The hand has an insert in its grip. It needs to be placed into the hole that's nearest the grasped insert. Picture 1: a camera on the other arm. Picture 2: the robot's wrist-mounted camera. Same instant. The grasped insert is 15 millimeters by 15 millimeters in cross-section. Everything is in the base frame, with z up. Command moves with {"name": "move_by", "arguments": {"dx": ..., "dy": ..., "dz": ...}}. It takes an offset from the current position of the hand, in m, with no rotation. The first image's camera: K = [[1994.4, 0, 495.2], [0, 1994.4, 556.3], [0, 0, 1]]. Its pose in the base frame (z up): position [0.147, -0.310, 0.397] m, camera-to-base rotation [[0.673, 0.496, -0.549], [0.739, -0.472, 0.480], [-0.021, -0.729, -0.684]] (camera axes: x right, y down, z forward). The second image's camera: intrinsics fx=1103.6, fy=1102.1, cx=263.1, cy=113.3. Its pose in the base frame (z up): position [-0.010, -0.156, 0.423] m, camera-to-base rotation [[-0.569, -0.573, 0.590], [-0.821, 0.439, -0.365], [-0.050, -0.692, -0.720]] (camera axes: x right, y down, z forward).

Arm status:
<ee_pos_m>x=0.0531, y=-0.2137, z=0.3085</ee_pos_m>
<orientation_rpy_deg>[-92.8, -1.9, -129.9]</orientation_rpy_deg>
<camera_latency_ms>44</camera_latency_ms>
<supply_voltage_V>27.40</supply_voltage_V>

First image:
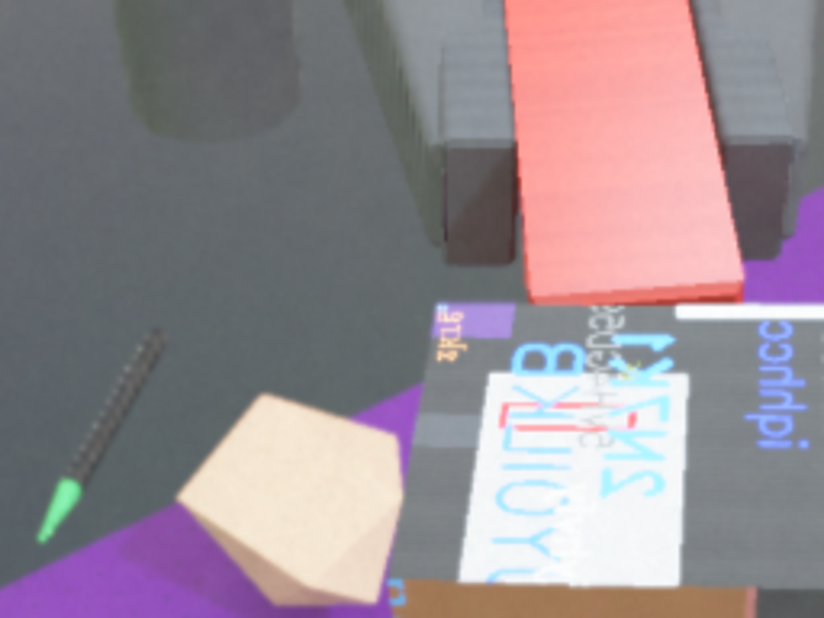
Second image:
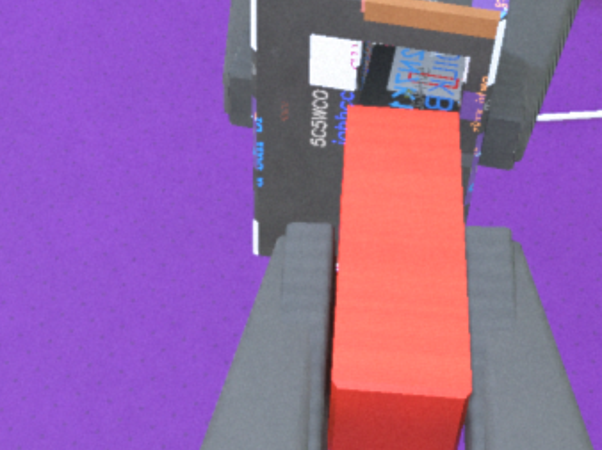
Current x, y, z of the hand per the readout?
x=0.0531, y=-0.2137, z=0.3085
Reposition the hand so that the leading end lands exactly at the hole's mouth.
{"name": "move_by", "arguments": {"dx": 0.0078, "dy": -0.0085, "dz": -0.0004}}
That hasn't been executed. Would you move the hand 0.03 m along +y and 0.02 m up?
{"name": "move_by", "arguments": {"dx": 0.0000, "dy": 0.0300, "dz": 0.0200}}
